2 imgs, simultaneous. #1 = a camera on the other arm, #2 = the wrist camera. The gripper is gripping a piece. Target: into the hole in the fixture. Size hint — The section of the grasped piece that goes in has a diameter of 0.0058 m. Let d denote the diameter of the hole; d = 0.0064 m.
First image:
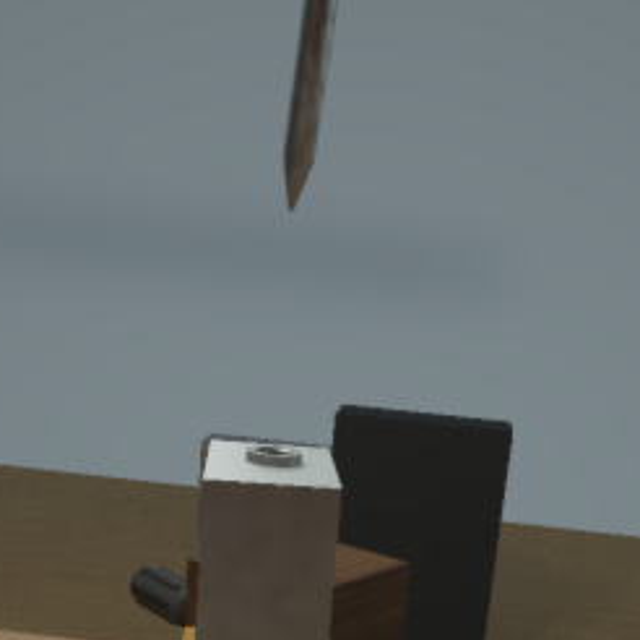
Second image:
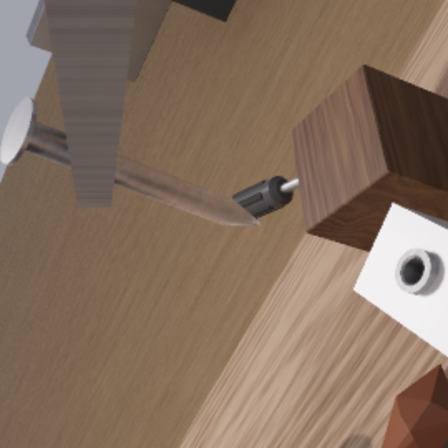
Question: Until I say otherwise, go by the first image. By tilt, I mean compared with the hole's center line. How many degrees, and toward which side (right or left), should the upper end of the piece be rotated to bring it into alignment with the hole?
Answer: 4° to the left

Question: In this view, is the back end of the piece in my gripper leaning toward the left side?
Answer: No

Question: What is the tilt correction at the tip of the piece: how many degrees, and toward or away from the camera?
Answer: 3° toward the camera

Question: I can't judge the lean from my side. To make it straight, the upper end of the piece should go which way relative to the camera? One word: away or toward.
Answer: away

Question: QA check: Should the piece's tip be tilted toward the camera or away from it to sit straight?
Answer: The tip should be tilted 3° toward the camera.
